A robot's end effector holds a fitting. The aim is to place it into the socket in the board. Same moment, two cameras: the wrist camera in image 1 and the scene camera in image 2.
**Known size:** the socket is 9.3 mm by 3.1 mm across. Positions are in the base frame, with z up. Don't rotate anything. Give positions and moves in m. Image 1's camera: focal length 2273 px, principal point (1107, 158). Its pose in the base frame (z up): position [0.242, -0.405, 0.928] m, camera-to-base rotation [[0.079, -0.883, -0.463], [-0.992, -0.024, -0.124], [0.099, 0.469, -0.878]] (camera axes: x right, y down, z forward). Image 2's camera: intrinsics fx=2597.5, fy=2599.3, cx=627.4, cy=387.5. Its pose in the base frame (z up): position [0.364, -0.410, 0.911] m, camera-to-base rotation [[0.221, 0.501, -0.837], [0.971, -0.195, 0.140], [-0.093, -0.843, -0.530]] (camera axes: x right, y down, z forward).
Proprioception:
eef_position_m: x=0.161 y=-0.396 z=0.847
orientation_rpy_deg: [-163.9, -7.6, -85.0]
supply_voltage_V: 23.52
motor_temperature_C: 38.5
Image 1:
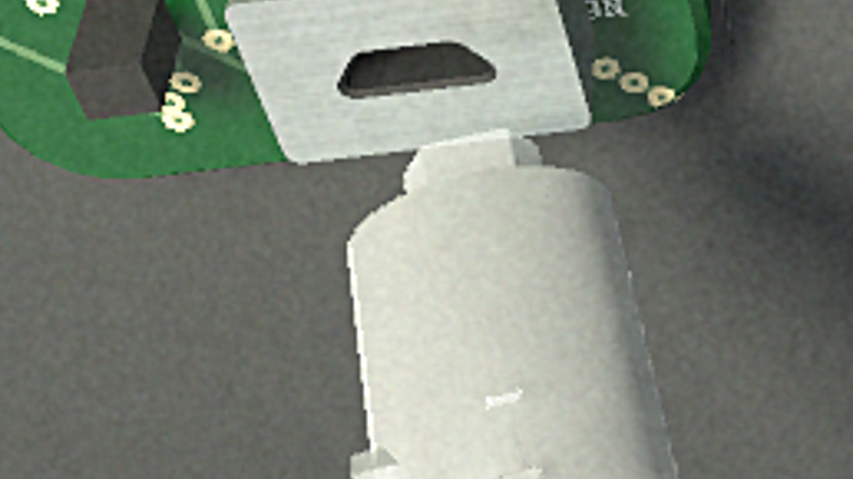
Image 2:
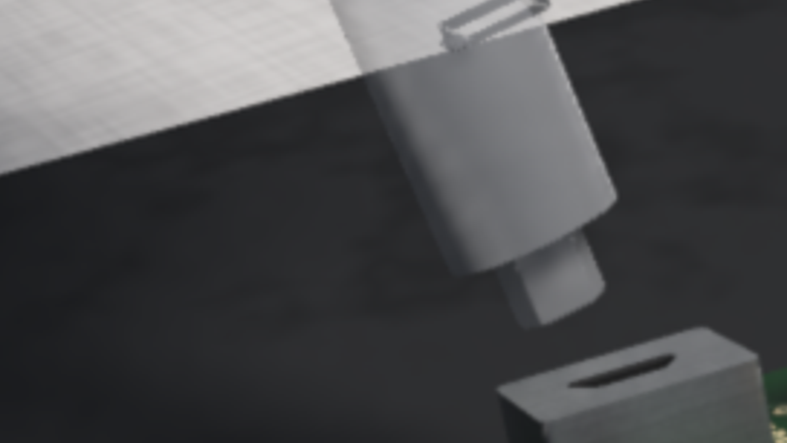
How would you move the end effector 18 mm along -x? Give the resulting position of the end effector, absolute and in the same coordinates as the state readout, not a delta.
x=0.143 y=-0.396 z=0.847

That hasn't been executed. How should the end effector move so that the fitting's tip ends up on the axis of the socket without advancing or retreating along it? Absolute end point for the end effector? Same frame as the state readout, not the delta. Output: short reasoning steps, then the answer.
Now at x=0.161 y=-0.396 z=0.847
Move by x=0.001 y=0.004 z=0.000
x: 0.161 + 0.001 = 0.162
y: -0.396 + 0.004 = -0.392
z: 0.847 + 0.000 = 0.847
=> x=0.162 y=-0.392 z=0.847
